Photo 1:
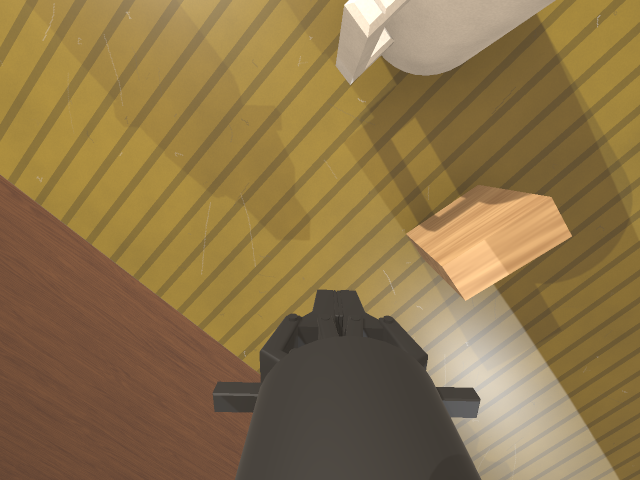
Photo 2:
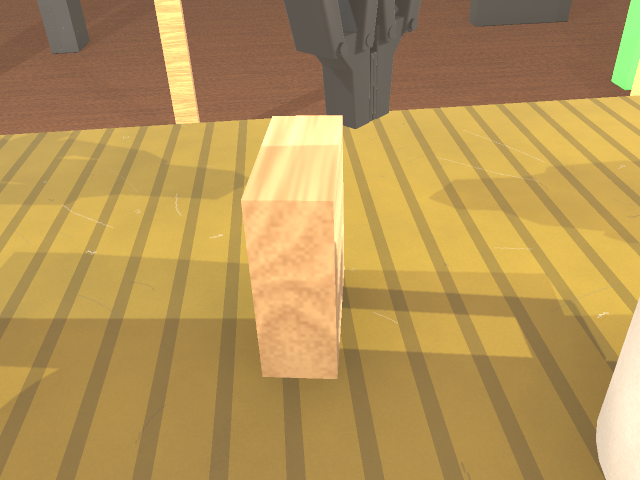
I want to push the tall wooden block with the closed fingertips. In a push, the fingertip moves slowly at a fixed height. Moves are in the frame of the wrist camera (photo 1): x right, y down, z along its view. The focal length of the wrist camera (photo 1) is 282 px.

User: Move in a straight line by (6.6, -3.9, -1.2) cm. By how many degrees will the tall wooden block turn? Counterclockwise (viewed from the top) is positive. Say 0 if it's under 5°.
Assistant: -16

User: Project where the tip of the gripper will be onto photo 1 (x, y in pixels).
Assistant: (457, 236)

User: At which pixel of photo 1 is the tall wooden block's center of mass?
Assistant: (472, 234)

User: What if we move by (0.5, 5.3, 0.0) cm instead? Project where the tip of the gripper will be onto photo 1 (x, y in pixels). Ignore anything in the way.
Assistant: (344, 392)

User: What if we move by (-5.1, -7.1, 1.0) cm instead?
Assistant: (253, 185)

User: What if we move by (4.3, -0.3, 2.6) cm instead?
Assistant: (396, 289)

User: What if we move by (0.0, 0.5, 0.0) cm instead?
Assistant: (336, 310)

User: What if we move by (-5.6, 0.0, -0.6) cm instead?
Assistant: (238, 304)
